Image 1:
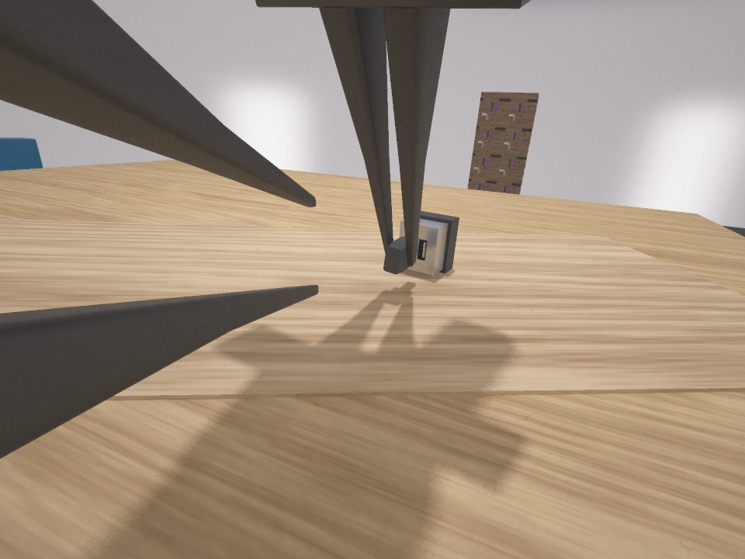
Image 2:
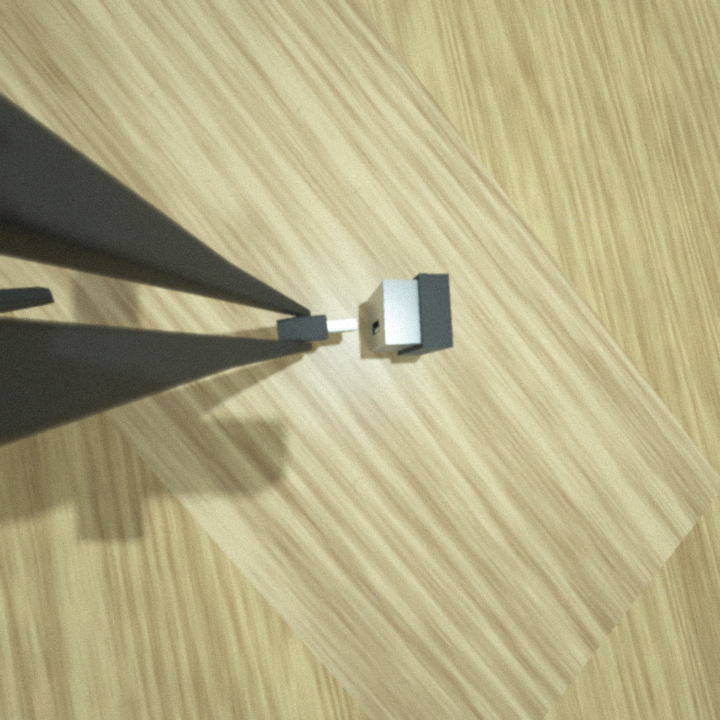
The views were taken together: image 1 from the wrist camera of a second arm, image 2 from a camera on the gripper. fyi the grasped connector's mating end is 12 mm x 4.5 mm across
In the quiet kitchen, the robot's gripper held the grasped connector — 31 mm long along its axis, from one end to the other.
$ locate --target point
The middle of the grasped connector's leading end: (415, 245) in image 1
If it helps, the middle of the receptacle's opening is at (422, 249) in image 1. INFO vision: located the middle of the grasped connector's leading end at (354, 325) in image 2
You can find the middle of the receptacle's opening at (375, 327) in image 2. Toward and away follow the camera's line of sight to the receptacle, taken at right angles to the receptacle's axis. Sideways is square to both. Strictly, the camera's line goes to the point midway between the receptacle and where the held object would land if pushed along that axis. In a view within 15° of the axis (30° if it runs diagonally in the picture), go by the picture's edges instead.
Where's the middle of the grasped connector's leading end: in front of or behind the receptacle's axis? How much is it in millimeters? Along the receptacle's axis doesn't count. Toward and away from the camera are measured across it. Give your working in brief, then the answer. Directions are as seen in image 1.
Image 1: tip at (415, 245), receptacle at (422, 249)
Image 2: tip at (354, 325), receptacle at (375, 327)
Let g be the gap along the axis, d the offset away from image 1's camera, and s the offset downward in image 1
s ≈ -4.2 mm
In image 1 it looks 2.4 mm out along the axis: 0.48 g + 0.88 d + 0.02 s = 2.4
In image 2 it looks 8.8 mm out along the axis: 0.97 g + 0.17 d + 0.16 s = 8.8
Solving: g = 10.3 mm, d = -2.8 mm
Final answer: in front, 2.8 mm

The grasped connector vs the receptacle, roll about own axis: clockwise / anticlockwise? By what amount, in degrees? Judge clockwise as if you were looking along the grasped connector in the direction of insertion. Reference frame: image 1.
clockwise, 5°

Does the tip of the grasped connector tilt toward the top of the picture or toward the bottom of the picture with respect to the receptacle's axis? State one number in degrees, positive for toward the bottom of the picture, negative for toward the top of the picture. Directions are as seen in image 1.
-3

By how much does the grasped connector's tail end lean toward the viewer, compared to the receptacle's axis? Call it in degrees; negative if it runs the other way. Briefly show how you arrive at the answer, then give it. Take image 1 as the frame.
Tip at (415, 245)
30 mm back along its center line: (393, 259)
If it were straight, that would be at (389, 258)
The difference has a component of 2.5 px toward the viewer
At about 1.59 px/mm, that's 2.5 / 1.59 = 1.6 mm
Its tail end leans asin(1.6 / 30) = 3° that way, so its tip points away from the viewer
Final answer: 3
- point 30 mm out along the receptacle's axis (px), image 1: (398, 262)
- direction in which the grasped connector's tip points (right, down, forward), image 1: [0.47, -0.32, 0.82]
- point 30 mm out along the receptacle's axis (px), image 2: (307, 328)
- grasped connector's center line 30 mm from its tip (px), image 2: (282, 331)
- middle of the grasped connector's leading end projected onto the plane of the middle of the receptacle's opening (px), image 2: (378, 325)
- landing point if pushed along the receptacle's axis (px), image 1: (422, 241)

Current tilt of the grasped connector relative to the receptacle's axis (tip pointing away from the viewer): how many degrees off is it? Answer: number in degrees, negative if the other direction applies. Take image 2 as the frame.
0
